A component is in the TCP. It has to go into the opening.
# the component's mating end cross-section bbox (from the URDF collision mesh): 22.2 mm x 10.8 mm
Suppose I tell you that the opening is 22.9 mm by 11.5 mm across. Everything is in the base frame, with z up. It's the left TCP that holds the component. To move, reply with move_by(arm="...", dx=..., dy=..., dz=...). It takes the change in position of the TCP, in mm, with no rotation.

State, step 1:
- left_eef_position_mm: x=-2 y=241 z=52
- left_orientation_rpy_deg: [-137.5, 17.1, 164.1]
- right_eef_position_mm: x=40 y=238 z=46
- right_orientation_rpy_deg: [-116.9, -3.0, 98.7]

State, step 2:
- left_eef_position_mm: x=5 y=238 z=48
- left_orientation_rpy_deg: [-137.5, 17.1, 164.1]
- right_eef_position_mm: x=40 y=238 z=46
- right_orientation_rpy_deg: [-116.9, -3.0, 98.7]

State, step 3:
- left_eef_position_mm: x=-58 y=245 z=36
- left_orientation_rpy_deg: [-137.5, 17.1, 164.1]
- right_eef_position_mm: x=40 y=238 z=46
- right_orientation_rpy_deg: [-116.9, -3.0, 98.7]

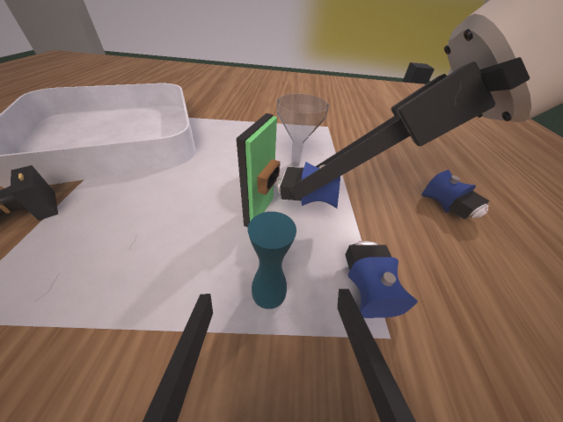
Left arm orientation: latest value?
[-137.5, 17.1, 164.1]

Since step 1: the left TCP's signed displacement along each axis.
x=-56 y=4 z=-16
